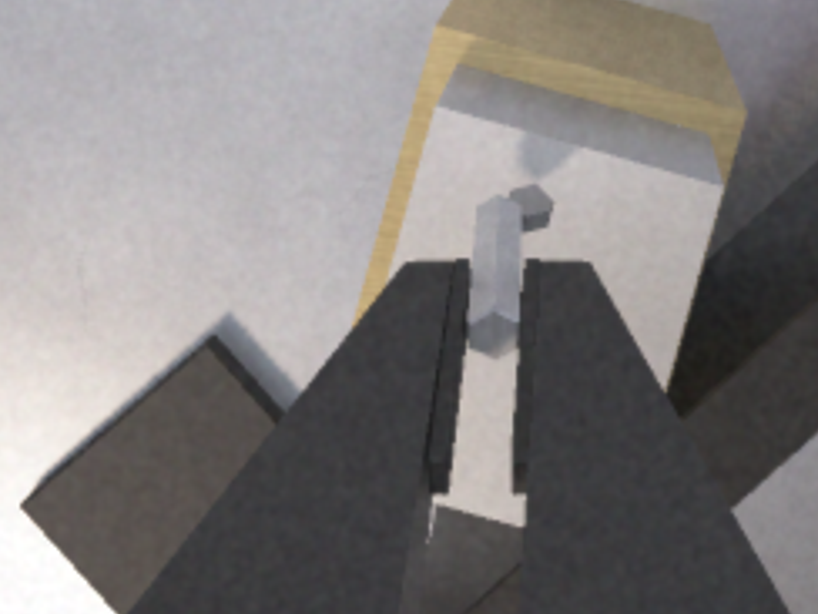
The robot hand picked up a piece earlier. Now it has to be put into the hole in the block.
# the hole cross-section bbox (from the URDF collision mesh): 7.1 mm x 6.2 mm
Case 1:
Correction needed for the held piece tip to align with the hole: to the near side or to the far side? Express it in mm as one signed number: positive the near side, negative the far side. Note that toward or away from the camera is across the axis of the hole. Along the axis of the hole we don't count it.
0
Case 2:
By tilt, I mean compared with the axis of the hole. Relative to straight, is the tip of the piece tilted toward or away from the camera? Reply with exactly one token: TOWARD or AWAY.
TOWARD
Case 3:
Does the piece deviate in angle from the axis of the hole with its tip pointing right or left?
Left
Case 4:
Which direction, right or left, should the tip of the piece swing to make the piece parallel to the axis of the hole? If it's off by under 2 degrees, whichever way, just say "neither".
Right
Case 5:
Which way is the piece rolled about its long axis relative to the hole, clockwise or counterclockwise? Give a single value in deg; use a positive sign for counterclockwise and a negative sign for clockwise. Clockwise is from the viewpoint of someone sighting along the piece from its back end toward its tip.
16
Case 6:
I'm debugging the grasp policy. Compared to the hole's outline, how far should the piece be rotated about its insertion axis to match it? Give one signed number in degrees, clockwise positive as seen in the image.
16°
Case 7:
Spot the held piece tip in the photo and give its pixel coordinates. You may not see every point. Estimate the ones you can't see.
(499, 216)
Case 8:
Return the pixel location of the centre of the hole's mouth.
(529, 208)
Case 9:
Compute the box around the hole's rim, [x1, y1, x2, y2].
[504, 184, 553, 232]
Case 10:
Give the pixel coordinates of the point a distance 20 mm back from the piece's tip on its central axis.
(496, 289)
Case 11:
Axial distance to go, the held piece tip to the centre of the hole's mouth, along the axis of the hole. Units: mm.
7 mm
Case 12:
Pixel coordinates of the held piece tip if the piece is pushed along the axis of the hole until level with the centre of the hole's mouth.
(502, 202)
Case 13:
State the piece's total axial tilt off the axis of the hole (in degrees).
9 degrees
